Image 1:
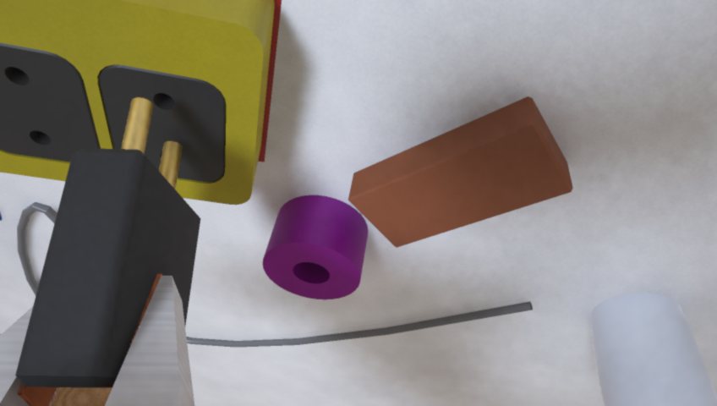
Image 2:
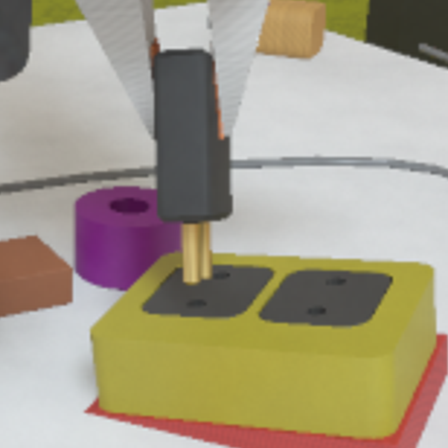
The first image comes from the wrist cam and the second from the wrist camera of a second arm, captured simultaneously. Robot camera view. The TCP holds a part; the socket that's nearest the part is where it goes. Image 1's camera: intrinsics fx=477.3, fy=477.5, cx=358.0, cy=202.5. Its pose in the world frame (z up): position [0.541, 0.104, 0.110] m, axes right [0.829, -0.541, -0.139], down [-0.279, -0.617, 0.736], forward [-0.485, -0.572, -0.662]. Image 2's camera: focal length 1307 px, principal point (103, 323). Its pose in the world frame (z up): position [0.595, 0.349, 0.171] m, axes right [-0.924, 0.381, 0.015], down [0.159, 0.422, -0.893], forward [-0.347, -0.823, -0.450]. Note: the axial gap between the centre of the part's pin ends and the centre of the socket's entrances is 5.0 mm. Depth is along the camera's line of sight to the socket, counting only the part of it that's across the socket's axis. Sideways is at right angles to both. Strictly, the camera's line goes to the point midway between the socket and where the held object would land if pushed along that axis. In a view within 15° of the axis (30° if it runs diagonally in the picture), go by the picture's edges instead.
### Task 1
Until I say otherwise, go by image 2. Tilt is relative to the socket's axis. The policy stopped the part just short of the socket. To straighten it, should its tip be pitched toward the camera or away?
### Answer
Its tip should be pitched away from the camera.
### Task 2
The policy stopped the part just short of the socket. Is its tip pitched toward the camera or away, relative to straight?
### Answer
Its tip is pitched toward the camera.
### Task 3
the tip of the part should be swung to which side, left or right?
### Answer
right
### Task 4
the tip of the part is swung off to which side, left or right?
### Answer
left
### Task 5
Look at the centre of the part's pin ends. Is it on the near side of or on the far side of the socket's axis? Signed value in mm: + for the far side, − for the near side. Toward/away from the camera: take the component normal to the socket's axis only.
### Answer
-6.3
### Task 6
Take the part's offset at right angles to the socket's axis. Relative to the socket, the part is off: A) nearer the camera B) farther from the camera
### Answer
A
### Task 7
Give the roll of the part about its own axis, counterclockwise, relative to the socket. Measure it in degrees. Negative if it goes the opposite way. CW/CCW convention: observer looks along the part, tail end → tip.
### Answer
12
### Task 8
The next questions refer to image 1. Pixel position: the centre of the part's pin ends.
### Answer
(159, 124)
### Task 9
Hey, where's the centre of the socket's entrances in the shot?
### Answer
(167, 131)
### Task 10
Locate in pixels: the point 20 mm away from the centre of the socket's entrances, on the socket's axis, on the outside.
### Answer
(143, 191)
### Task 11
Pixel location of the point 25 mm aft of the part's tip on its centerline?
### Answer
(140, 226)
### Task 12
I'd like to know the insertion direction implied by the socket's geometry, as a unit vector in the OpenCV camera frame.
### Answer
[0.00, -0.76, 0.64]
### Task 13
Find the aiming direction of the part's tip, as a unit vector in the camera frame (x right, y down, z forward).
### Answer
[0.01, -0.93, 0.36]
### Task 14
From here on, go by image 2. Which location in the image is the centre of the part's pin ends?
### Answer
(198, 281)
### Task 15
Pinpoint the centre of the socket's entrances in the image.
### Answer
(208, 289)
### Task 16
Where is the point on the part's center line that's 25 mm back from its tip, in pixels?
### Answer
(195, 184)
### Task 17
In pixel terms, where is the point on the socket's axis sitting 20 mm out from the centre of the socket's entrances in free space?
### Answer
(202, 217)
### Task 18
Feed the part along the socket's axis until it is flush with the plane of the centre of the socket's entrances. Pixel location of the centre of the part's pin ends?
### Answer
(199, 299)
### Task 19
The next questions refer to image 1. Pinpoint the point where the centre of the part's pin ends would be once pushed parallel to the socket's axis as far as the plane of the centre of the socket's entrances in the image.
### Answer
(165, 110)
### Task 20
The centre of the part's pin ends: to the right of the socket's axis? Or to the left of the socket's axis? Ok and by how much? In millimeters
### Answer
2.2 mm left
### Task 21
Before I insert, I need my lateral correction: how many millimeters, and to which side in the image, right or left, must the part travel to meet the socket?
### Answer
2.2 mm, right
